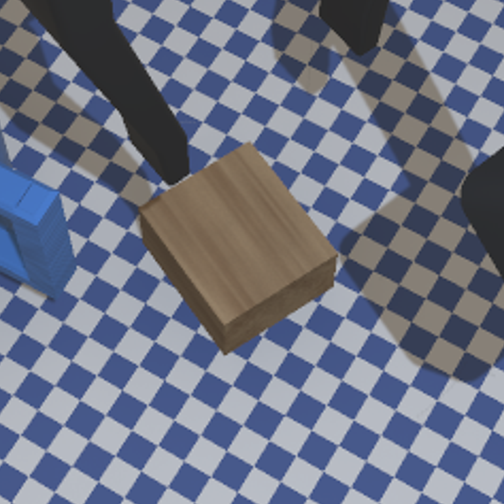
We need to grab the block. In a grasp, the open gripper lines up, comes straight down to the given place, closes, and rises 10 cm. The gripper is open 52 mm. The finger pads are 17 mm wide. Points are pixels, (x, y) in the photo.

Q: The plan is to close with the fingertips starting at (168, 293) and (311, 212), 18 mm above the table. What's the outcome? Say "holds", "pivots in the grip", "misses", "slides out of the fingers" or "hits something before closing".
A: holds
